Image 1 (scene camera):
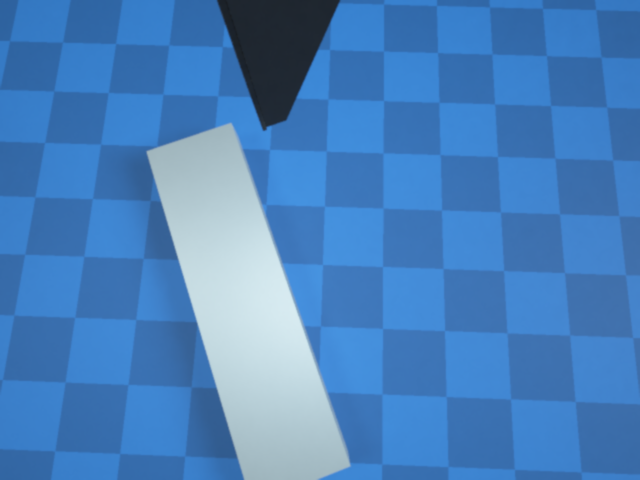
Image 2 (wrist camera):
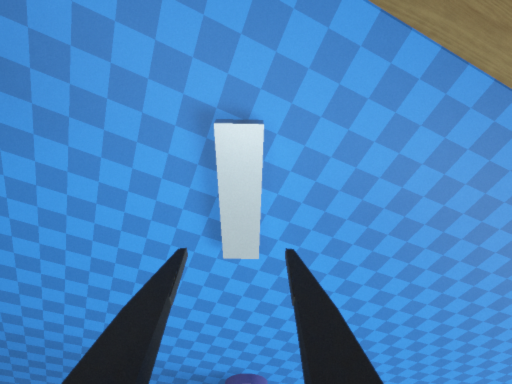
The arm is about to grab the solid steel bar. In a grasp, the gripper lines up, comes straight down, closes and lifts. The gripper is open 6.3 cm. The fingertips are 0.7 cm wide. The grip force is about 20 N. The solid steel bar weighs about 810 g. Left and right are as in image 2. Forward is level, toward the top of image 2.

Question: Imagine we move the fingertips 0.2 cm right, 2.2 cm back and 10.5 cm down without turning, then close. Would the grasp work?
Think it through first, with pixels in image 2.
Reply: Open fingertips: (215, 194) and (274, 195)
Their height above the table: 0.4 cm
Way in: clear.
The fingers overlap it by 1.1 cm from their tips.
Width at the pads: 4.2 cm
Once gripped, the pads press on it head-on.
Weight: about 810 g
Center of mass: (240, 199), 0.3 cm horizontally from the middle of where it's gripped
The pads can hold that.
Answer: Yes
